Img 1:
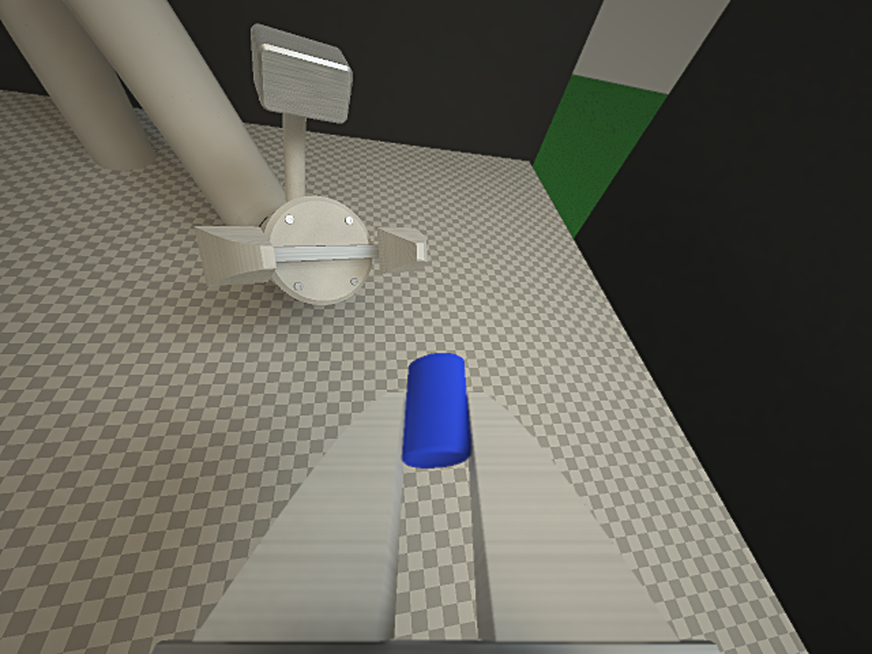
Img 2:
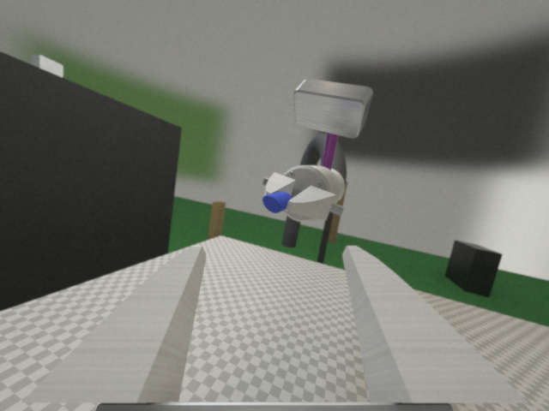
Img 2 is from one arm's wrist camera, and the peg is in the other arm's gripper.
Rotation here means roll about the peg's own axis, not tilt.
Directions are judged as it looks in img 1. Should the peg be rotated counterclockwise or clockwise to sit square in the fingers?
Clockwise
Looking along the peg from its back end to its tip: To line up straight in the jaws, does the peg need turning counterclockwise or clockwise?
Clockwise
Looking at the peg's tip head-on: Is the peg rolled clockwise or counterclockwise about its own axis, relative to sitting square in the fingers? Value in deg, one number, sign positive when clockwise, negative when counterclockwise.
+18
